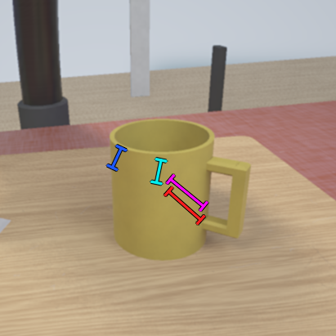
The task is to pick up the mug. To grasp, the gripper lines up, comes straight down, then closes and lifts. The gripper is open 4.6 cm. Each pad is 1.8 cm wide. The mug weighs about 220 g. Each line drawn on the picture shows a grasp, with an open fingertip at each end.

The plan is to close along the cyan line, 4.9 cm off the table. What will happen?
It's held firmly, and lifts cleanly.
